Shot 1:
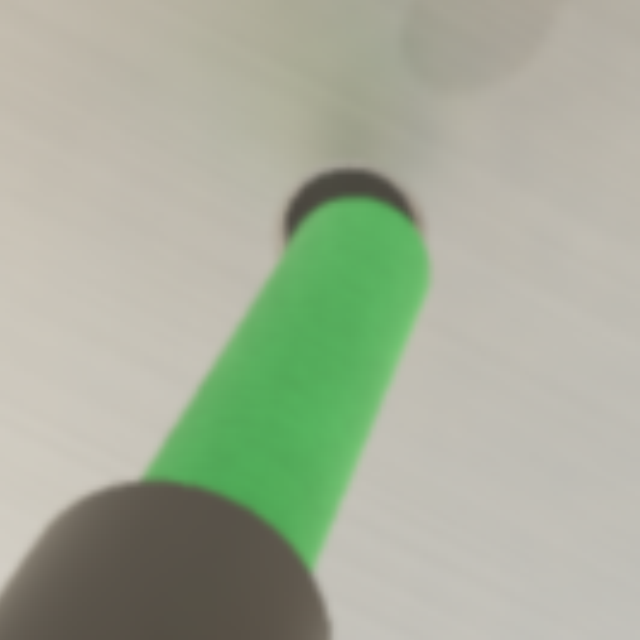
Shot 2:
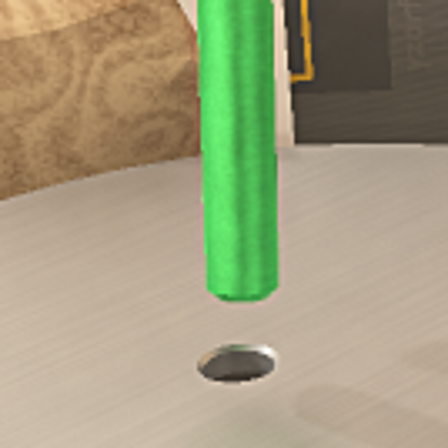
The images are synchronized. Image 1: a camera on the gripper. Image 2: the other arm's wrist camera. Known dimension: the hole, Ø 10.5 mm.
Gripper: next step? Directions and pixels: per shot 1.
Swing the held rod's back end 11° right, pivoting on its tip. Move the held rod 1 mm left and 2 mm farther from the camera. Then push it straight in.
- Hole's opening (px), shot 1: [349, 234]
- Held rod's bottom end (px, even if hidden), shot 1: [363, 260]
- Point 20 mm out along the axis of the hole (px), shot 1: [347, 338]
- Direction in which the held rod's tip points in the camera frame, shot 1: [0.19, -0.24, 0.95]
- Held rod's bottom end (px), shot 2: [242, 296]
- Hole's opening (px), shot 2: [238, 362]
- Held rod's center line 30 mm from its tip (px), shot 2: [237, 81]
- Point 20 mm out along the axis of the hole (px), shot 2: [225, 233]
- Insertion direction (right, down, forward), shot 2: [0.08, 0.92, 0.39]
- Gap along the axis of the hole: 11 mm
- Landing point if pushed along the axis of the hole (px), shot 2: [249, 367]
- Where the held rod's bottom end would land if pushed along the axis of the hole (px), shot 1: [363, 208]
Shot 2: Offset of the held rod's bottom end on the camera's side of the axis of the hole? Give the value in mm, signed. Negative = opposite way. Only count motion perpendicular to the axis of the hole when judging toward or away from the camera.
+2
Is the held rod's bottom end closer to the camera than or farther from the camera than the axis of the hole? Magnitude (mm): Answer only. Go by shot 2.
Closer, 2 mm
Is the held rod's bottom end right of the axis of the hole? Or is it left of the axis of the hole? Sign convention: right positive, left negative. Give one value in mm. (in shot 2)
+2
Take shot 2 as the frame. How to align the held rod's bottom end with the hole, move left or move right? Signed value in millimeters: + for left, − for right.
+2
